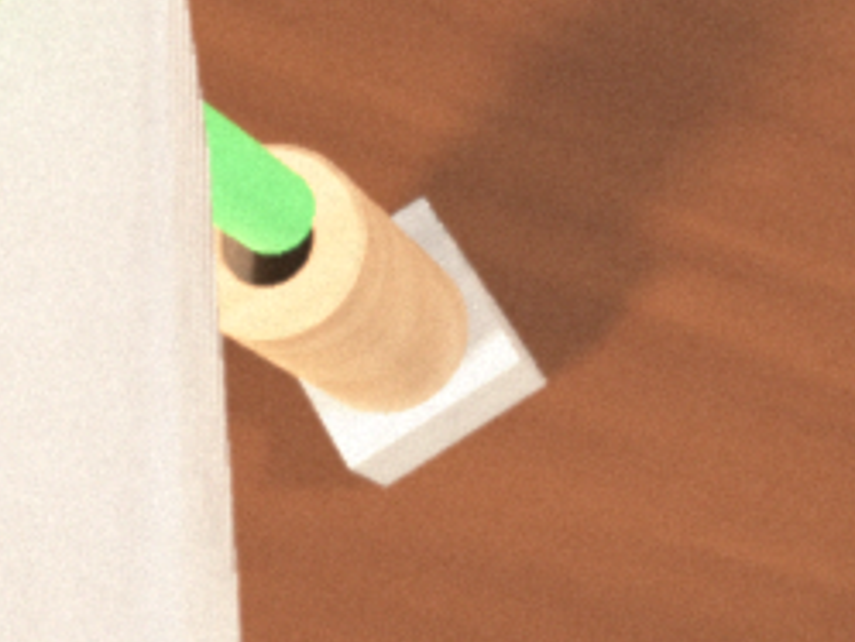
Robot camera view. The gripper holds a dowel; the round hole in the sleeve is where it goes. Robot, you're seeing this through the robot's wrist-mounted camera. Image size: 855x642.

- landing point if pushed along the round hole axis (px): (310, 239)
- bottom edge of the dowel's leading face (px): (271, 253)
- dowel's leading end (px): (274, 210)
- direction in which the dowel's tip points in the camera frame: [0.03, 0.33, 0.94]

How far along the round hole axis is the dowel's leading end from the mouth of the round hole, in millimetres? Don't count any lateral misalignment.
Hard to tell when looking along the axis: roughly 0 to 18 mm. A look from the side would settle it.
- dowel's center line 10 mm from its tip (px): (228, 178)
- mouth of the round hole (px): (267, 239)

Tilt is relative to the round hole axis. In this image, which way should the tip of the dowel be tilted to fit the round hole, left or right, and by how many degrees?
Left, 2 degrees

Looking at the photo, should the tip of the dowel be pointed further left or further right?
It should be pointed further left.
